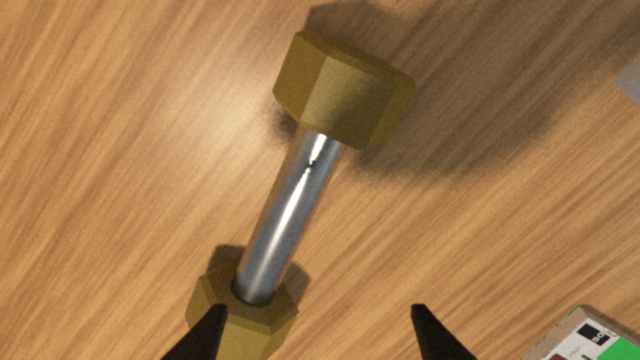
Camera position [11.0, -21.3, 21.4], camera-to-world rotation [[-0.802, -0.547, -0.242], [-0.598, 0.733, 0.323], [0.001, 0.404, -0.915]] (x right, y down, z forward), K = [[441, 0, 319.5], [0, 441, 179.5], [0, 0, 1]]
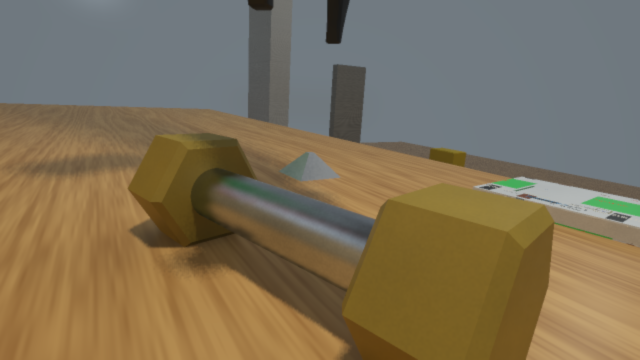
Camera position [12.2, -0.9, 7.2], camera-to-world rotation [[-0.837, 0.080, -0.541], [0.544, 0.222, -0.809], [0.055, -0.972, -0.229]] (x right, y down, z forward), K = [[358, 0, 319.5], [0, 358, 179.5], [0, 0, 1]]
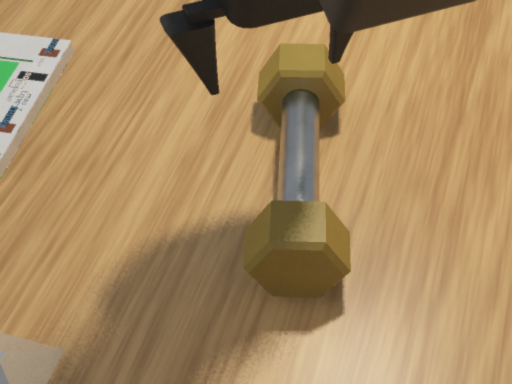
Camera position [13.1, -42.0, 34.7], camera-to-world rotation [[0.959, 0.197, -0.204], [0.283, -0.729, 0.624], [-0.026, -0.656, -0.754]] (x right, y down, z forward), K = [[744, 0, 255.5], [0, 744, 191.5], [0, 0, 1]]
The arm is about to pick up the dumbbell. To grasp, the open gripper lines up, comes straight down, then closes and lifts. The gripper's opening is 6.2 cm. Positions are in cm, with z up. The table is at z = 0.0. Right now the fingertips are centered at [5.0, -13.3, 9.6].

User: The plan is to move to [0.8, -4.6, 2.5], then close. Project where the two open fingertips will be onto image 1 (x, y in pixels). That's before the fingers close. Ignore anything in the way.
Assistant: [232, 358] and [340, 358]

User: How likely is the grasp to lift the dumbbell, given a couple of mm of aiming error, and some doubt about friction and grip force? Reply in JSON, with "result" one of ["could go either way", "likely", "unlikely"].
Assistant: {"result": "unlikely"}

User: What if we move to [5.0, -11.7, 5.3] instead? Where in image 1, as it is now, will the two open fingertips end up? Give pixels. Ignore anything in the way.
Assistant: [227, 267] and [368, 267]

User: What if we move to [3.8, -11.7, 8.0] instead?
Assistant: [241, 323] and [400, 323]

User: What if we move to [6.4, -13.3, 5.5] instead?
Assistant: [217, 227] and [366, 227]

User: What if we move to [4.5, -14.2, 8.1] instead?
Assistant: [260, 273] and [430, 273]

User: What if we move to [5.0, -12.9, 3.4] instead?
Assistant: [249, 226] and [381, 226]

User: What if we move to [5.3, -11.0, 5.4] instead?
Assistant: [212, 276] and [354, 276]

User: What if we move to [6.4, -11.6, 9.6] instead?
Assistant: [167, 321] and [348, 321]
